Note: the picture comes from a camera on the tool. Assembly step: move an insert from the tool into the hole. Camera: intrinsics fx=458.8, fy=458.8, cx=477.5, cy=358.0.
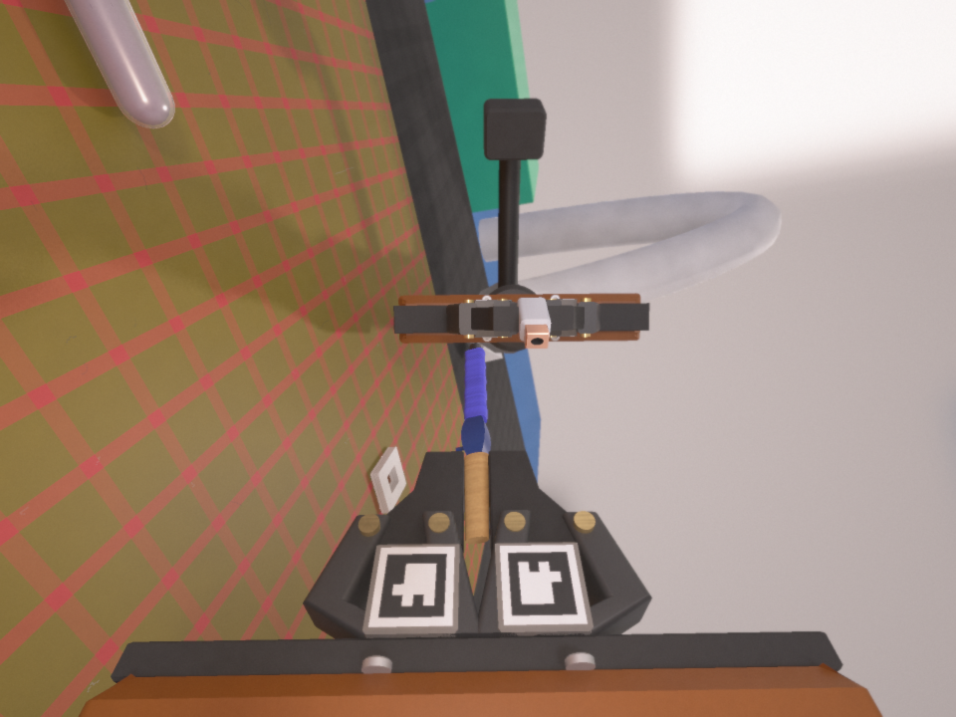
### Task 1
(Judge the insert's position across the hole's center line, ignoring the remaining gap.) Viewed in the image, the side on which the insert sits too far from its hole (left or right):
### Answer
Left
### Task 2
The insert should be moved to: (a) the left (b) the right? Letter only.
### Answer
b
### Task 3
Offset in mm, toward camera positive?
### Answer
5.7 mm
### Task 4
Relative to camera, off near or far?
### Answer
Near
